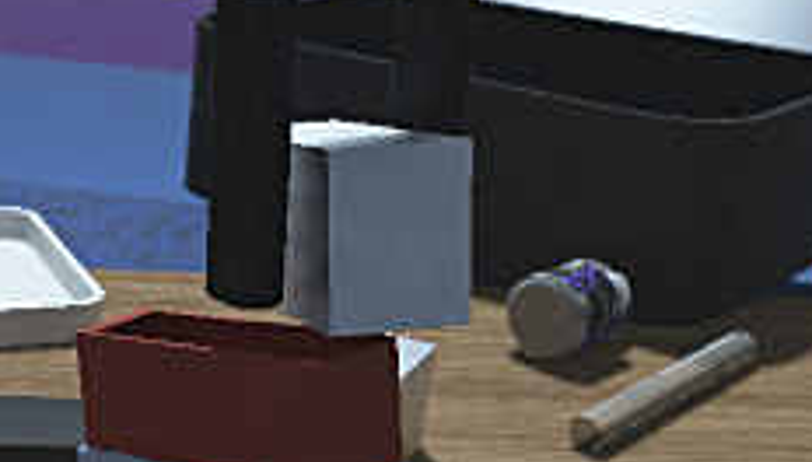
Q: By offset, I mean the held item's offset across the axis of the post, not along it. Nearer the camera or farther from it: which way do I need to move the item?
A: Nearer the camera.

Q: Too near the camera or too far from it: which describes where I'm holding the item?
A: Too far from it.

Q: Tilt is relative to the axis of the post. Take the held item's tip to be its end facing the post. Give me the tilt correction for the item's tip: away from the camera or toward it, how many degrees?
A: Away from the camera, 3°

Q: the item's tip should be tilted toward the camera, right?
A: no

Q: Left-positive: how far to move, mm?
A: 18 mm

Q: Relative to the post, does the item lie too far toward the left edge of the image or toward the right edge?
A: It lies too far toward the right edge.

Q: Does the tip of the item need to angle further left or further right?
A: Further right

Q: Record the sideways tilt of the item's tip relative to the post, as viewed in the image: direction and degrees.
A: Left, 2°

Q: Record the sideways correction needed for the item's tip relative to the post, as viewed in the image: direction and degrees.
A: Right, 2°
